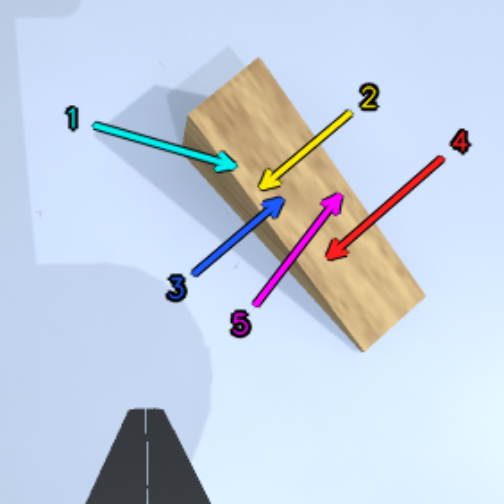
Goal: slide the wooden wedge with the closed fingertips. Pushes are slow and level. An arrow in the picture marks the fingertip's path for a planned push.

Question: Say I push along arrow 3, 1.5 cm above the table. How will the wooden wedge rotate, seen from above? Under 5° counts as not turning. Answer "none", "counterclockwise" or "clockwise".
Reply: counterclockwise
